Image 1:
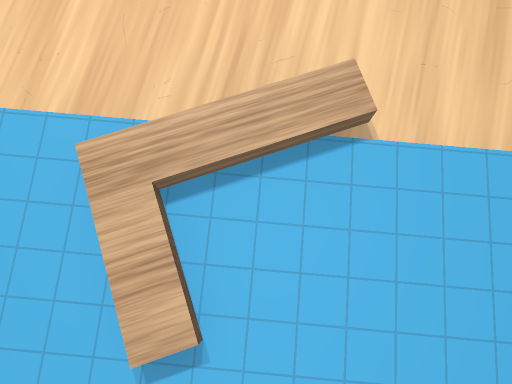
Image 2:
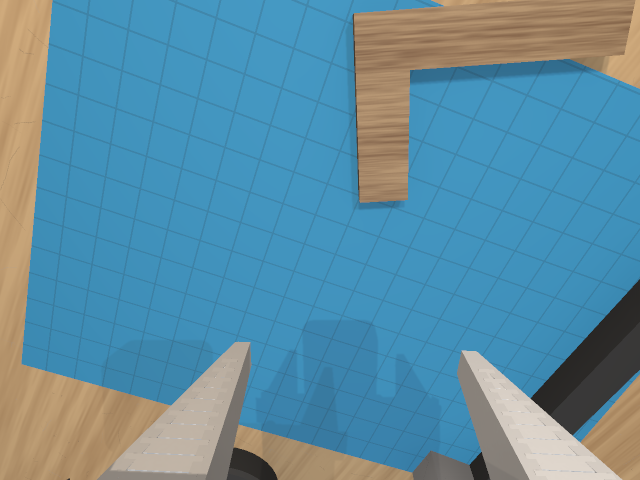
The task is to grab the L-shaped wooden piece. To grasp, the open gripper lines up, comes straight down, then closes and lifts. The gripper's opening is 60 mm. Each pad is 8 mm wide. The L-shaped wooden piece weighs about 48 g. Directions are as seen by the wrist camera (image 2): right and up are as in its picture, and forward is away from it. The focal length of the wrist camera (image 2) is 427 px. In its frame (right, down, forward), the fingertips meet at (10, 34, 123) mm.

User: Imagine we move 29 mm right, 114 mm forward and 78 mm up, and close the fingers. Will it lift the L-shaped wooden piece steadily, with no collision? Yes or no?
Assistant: No
